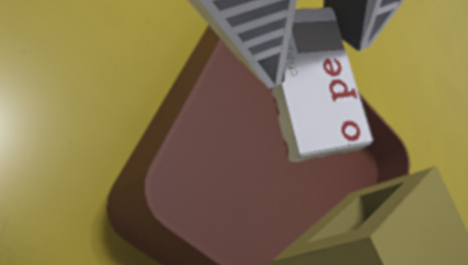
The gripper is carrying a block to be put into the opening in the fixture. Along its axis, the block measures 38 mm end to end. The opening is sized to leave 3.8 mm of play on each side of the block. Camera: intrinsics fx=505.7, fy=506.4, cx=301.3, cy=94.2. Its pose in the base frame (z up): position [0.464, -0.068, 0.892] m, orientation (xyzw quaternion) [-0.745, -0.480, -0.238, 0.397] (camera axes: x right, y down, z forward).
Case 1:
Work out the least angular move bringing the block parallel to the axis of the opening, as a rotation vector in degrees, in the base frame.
[0, 0, 17]

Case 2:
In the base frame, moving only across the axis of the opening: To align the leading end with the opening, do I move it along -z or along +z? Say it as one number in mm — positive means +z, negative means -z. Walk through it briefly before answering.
Move right ≈ -0.1 mm, along [0.00, 0.57, 0.82]
Move to the far side ≈ 0.0 mm, along [0.00, 0.82, -0.57]
z: -0.1 × 0.82 + 0.0 × -0.57 = -0.1 mm
So: -0.1

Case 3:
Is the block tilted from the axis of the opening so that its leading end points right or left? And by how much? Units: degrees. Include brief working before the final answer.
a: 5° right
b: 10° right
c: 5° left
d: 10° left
Leading end at (331, 153)
30 mm back along its center line: (301, 41)
If it were straight, that would be at (279, 41)
The difference has a component of 20.3 px right
At about 3.97 px/mm, that's 20.3 / 3.97 = 5.1 mm
Its rear end leans asin(5.1 / 30) = 10° that way, so its leading end points left
So: d

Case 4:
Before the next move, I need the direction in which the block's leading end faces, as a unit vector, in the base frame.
[0.95, -0.30, 0.00]

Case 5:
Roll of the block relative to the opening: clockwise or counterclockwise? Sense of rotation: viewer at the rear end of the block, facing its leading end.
Clockwise

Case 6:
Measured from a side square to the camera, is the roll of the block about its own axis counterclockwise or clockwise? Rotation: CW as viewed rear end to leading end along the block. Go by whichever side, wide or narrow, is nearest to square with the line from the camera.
Counterclockwise

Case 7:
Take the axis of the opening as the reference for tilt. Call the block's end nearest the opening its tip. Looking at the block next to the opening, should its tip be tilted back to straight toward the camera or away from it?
Its tip should be tilted back away from the camera.
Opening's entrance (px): (358, 210)
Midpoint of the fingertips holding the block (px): (304, 51)
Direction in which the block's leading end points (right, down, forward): [0.25, 0.93, -0.27]
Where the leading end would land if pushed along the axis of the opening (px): (358, 210)
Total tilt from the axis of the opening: 17°
